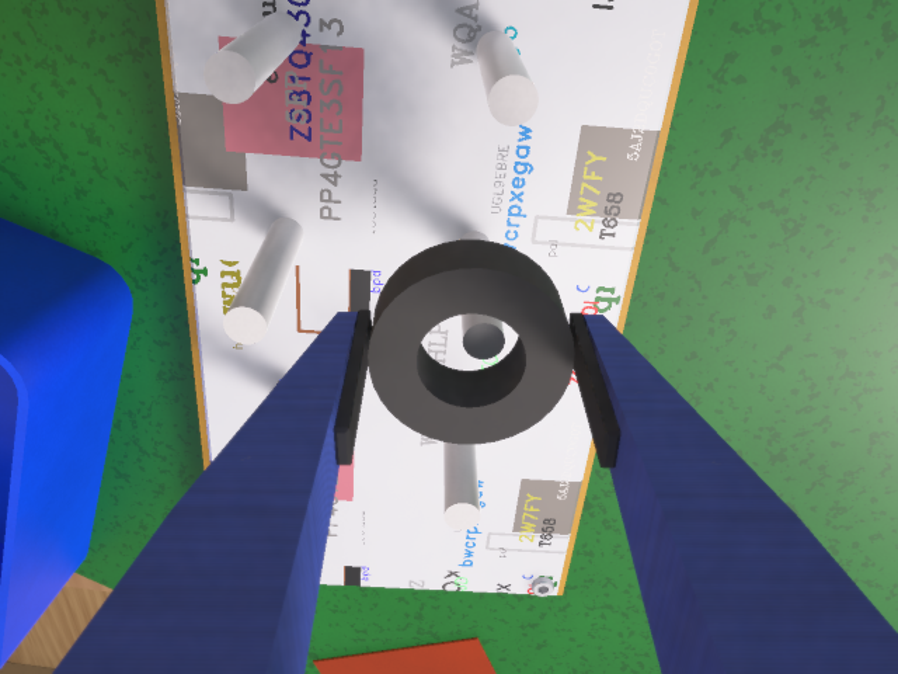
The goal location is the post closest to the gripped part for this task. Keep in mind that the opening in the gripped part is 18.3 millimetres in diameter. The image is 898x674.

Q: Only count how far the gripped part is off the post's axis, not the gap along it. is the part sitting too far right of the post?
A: no

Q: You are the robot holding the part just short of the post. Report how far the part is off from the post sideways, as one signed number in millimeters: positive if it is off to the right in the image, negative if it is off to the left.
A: -2.5 mm

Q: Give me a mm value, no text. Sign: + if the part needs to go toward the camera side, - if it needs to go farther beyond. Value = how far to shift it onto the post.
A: -4.5

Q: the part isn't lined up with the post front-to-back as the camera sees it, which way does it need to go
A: back, away from the camera
